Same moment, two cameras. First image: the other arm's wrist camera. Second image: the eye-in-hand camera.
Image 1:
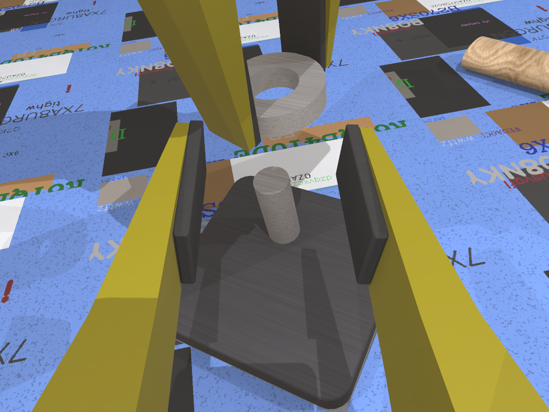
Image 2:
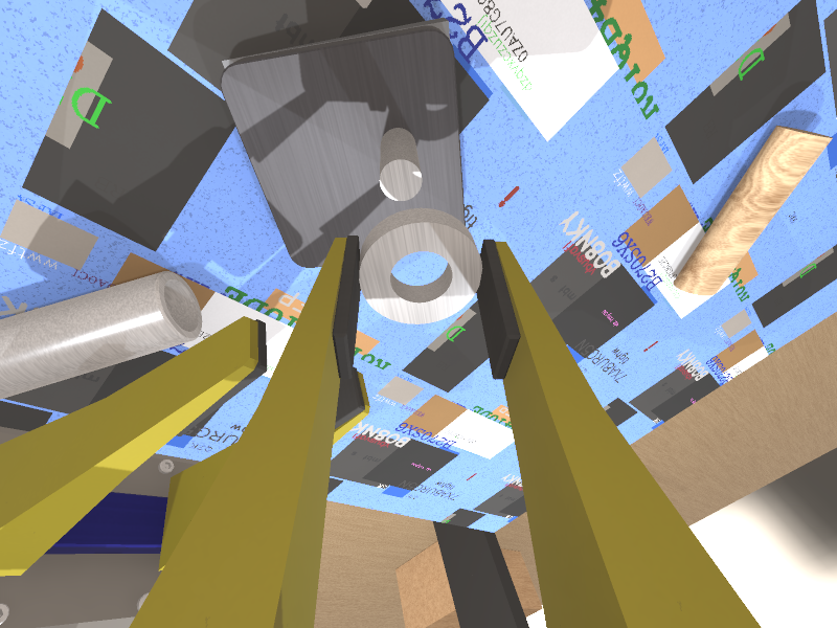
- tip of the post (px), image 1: [271, 180]
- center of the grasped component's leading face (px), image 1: [276, 103]
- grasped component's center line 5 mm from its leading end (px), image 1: [273, 87]
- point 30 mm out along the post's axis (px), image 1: [252, 109]
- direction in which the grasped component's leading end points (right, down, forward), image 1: [0.15, 0.62, 0.77]
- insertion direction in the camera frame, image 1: [0.17, 0.59, 0.79]
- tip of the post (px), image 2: [400, 181]
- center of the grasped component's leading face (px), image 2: [418, 261]
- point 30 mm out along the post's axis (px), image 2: [404, 233]
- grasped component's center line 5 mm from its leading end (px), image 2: [420, 274]
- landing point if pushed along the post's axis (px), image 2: [411, 201]
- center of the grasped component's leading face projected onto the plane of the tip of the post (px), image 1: [291, 180]
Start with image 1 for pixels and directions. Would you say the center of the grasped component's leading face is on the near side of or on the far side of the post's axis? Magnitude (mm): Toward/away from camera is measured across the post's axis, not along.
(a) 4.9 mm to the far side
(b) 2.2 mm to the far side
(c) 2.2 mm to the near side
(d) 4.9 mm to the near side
c
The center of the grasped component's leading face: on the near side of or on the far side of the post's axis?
near side
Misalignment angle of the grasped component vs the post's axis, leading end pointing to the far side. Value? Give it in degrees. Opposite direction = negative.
-1
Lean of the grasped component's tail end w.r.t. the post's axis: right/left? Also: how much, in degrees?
right, 1°
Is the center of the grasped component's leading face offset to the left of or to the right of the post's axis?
right
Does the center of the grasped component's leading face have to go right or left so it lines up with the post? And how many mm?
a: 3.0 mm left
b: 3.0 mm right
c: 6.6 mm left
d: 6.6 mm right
c
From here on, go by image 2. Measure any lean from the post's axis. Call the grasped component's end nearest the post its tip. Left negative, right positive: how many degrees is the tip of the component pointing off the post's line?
-2°
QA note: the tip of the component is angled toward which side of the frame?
Left
